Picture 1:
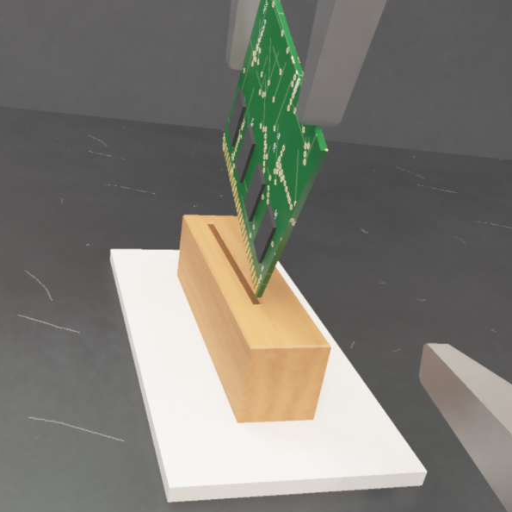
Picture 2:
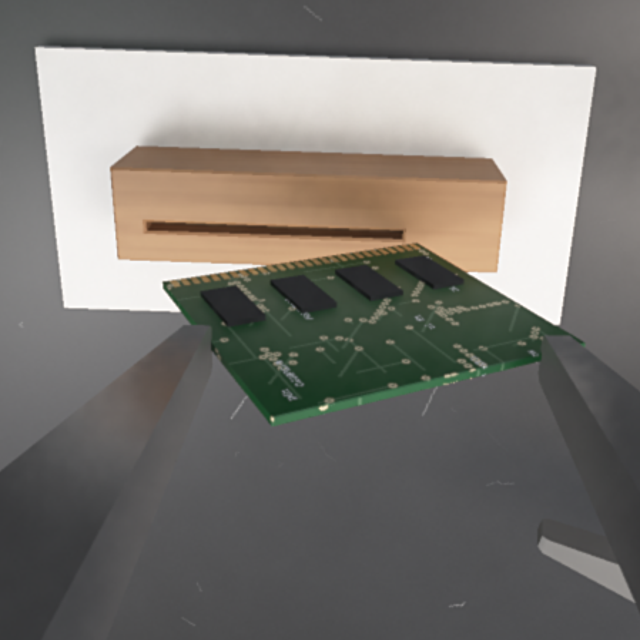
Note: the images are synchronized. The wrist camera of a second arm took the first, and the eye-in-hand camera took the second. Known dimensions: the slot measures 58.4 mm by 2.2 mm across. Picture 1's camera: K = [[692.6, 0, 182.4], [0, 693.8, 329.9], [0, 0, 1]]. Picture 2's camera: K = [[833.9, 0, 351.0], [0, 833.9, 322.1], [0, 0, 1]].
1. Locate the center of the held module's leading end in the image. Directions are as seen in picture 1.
[240, 215]
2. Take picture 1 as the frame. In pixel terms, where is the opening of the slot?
[231, 258]
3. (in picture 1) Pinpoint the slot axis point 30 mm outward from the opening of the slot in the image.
[245, 164]
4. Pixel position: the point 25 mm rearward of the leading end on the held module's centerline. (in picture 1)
[261, 152]
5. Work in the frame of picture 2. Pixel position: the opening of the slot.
[274, 231]
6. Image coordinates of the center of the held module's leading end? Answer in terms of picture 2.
[298, 263]
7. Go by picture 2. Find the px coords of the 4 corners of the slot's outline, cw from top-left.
[146, 222], [401, 231], [401, 240], [147, 231]
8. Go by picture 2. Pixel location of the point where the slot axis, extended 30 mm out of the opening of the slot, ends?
[259, 276]
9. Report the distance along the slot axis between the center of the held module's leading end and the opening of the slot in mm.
17 mm
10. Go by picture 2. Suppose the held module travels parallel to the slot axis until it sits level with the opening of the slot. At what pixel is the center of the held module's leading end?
[303, 238]
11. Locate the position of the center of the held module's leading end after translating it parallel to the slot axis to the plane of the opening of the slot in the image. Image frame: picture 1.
[232, 267]
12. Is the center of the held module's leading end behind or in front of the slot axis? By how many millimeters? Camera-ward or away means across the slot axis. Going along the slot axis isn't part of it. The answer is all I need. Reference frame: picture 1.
7 mm in front
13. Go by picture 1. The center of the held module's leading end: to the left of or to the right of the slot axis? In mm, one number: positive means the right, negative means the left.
1
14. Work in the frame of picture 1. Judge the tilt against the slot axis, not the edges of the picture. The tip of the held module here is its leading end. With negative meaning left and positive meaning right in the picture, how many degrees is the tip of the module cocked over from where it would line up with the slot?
-7.1°
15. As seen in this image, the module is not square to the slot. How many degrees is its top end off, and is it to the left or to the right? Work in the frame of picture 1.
7.1 degrees, to the right
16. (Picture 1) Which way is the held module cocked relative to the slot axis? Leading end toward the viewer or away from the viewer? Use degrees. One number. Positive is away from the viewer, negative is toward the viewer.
27.7
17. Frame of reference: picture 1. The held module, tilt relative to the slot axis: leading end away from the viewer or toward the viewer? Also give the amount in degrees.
27.7° away
